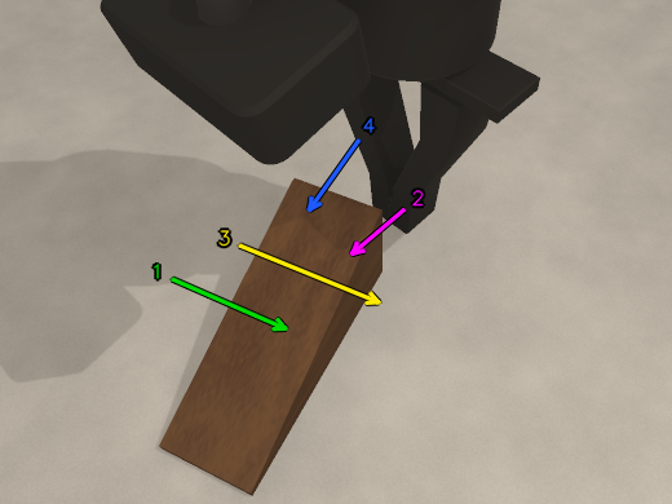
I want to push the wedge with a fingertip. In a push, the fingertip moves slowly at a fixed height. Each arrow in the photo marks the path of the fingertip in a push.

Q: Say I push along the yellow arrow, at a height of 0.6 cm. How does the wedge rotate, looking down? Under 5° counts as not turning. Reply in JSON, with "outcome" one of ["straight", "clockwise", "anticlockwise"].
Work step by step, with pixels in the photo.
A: The push goes from (240, 245) to (378, 302).
In the photo, it goes mostly right.
The center of mass is at (297, 303). Projected to the push's height, it's at (299, 314).
The push's line passes above the center of mass.
Pushing right, above the center of mass, turns it clockwise.
Answer: {"outcome": "clockwise"}
